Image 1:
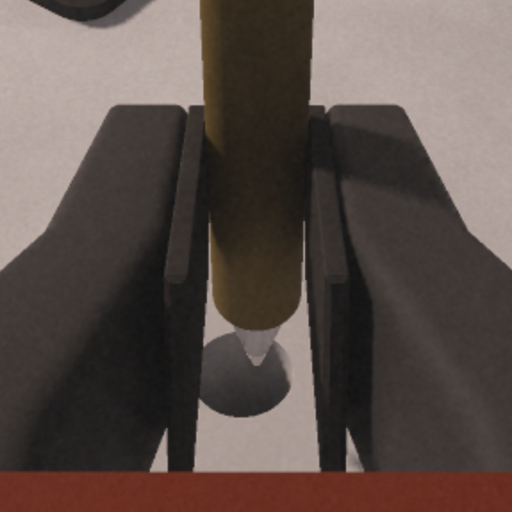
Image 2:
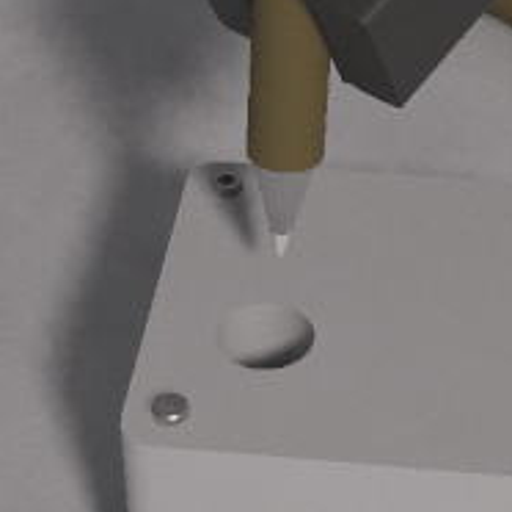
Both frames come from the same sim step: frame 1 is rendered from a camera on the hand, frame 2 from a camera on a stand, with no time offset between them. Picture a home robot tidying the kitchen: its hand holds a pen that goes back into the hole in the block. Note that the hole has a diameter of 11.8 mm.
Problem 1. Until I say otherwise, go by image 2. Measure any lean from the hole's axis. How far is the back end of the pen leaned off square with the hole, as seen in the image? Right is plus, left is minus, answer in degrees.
3°

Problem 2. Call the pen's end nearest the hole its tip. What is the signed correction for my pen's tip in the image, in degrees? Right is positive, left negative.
3°

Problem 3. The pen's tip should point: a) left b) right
b

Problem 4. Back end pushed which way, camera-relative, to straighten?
Toward the camera.

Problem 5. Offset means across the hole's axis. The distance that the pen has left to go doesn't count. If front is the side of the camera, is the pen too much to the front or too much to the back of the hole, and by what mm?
Too much to the back, 4.8 mm.

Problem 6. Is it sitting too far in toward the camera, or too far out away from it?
Too far out away from it

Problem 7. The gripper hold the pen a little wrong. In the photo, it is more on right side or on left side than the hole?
Right side
